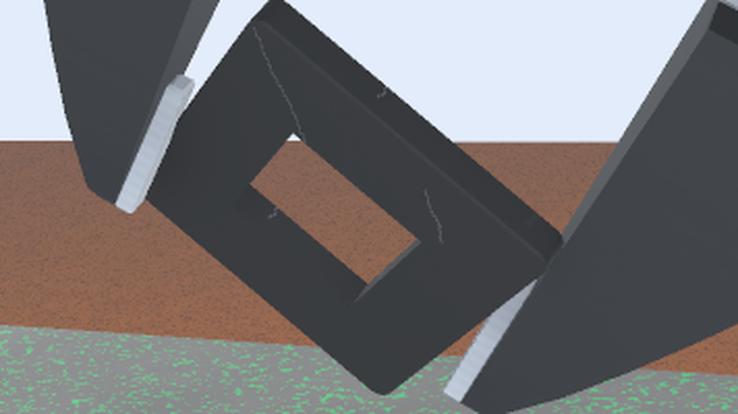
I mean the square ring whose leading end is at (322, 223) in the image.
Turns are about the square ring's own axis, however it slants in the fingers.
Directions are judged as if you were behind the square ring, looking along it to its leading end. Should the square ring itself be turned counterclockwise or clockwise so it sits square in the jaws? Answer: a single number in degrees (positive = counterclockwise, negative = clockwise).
-11

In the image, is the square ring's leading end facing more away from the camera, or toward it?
toward

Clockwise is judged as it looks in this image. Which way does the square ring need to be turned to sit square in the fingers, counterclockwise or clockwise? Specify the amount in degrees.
counterclockwise, 11°
